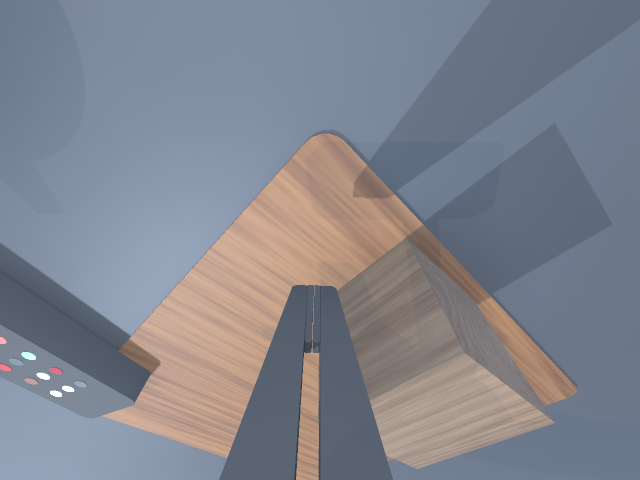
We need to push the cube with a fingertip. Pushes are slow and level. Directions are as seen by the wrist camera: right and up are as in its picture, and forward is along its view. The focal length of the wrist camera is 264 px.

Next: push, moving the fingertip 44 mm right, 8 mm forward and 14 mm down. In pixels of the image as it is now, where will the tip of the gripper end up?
(420, 319)

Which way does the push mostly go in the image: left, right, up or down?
right

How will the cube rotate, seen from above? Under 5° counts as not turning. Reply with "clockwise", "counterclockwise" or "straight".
clockwise

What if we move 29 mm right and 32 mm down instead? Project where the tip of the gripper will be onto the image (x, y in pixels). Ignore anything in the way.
(389, 375)

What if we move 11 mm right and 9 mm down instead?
(343, 314)

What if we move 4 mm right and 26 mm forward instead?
(322, 279)

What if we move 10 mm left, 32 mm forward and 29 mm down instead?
(296, 335)

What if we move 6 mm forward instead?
(314, 287)
